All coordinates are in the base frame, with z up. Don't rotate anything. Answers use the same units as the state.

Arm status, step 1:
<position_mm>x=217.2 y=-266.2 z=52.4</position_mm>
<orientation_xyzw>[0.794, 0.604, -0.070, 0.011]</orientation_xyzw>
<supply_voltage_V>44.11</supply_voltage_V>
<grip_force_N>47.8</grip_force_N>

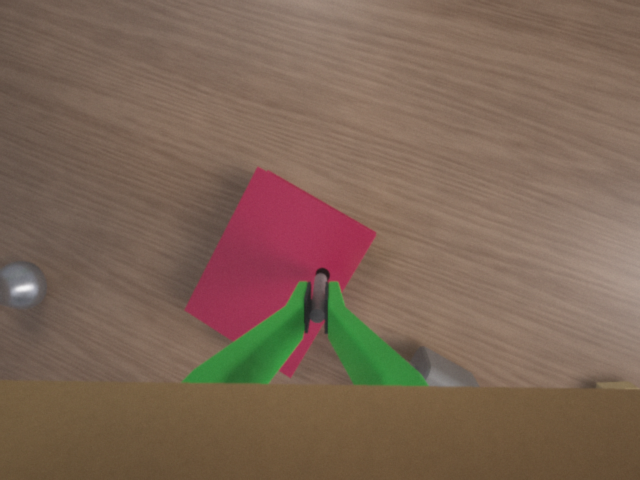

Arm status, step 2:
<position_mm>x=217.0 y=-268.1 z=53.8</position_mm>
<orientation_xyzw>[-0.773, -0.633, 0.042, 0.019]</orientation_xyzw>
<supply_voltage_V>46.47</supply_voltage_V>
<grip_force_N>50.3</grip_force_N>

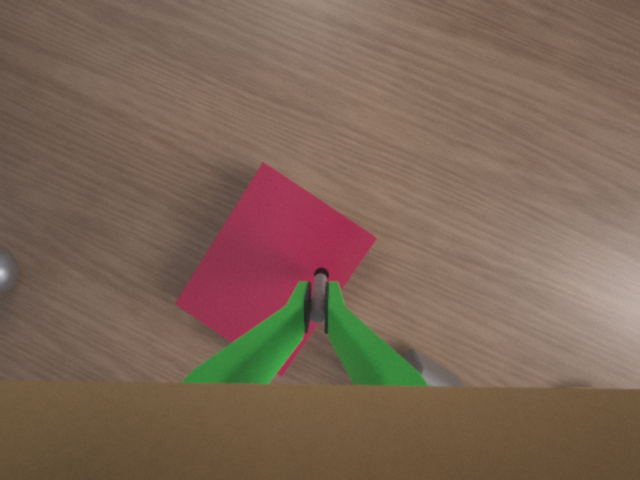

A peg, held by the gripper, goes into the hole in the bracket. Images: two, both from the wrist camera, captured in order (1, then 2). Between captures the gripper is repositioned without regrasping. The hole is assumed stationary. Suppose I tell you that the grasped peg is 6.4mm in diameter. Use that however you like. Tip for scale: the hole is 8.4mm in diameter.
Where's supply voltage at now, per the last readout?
46.47 V

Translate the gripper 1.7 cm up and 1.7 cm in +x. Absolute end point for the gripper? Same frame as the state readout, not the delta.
x=234.0 y=-268.1 z=70.8
